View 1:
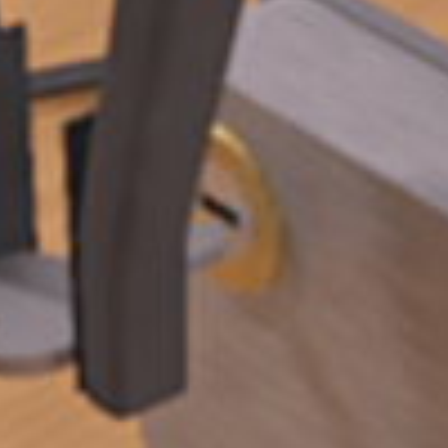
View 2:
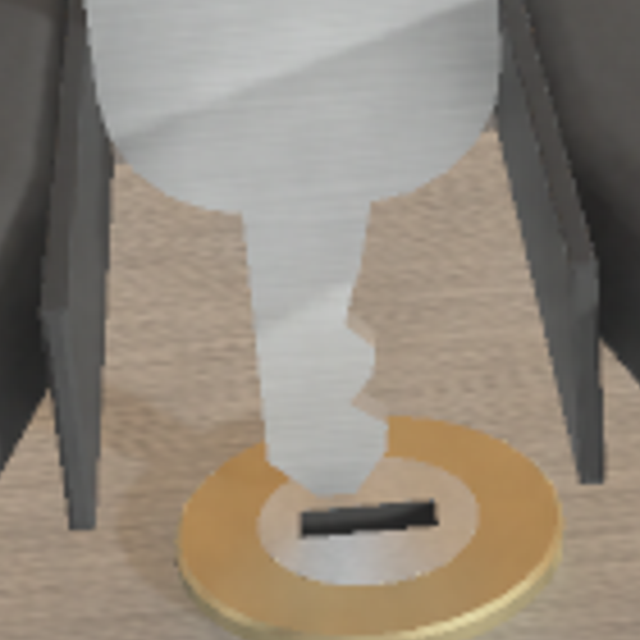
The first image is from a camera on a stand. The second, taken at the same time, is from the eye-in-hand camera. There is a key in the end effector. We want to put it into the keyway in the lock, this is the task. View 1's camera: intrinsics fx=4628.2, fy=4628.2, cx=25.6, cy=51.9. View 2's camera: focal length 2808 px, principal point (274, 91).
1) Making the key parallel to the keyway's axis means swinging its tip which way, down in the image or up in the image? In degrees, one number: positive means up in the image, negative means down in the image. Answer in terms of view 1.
0

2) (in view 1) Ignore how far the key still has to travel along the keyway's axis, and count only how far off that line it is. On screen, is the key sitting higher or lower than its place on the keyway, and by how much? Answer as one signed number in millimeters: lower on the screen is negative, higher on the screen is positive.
-3 mm

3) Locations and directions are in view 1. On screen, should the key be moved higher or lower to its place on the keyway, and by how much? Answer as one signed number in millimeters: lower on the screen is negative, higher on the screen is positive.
+3 mm

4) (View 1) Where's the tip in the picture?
(221, 234)

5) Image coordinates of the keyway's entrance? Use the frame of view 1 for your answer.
(220, 210)

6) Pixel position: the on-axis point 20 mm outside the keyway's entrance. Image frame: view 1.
(106, 257)

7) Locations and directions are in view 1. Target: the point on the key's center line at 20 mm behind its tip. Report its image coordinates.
(107, 281)

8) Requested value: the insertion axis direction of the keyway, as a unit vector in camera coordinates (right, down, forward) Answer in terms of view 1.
[0.81, -0.30, 0.51]

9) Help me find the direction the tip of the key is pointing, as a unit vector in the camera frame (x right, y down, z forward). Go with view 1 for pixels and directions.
[0.81, -0.30, 0.51]

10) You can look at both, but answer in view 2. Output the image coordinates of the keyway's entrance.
(368, 519)

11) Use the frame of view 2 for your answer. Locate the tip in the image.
(335, 483)

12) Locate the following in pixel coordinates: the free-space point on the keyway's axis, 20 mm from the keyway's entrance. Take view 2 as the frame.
(345, 252)

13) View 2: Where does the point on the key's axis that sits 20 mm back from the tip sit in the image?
(311, 217)

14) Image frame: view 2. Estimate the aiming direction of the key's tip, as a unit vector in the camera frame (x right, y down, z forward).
[0.09, 0.90, 0.44]

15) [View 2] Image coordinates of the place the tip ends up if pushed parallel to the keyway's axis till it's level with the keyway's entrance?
(337, 500)

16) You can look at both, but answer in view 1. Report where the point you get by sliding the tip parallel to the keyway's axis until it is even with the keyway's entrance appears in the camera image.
(228, 231)
